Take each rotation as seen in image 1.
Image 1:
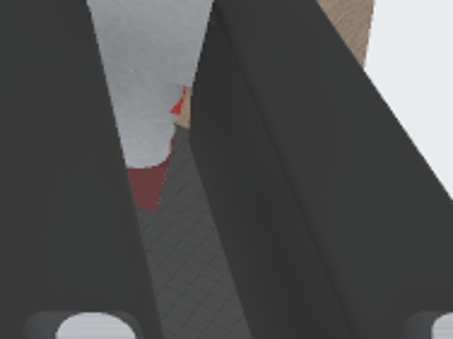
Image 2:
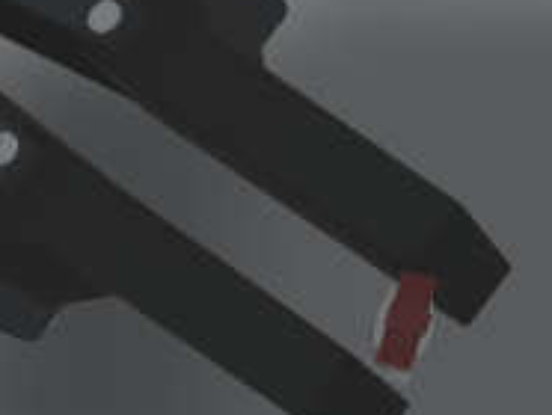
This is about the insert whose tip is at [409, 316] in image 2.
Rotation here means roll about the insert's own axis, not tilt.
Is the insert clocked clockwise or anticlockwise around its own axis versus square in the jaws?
clockwise
